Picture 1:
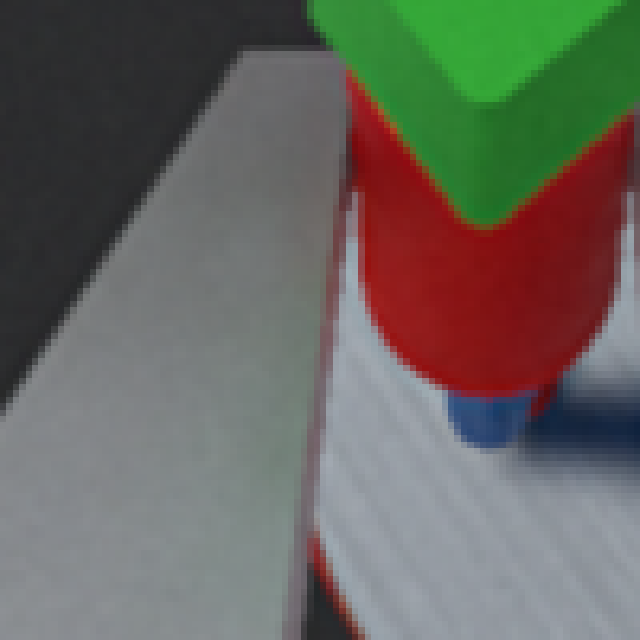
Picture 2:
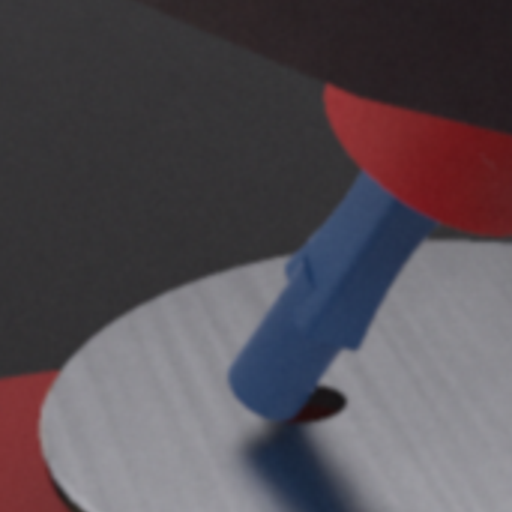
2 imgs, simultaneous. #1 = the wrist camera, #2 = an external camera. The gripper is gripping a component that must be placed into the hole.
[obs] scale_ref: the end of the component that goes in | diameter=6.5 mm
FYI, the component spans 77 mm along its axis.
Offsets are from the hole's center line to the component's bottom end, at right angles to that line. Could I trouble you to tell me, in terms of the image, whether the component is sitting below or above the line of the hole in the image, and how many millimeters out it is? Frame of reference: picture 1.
Below, 3.4 mm
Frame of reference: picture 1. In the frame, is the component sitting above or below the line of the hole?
Below
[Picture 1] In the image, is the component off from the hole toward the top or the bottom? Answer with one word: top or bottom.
bottom
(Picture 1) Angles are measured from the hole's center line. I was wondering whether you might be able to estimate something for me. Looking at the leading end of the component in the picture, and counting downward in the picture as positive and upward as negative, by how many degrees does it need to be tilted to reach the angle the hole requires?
-18°
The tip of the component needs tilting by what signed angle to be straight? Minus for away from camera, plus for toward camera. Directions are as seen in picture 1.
+31°
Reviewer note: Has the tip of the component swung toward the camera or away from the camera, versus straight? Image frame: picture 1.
The tip has swung 31° away from the camera.
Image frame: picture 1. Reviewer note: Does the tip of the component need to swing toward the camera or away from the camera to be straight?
The tip needs to swing 31° toward the camera.
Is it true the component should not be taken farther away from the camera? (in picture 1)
Yes
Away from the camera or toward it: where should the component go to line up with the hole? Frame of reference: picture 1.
Toward it
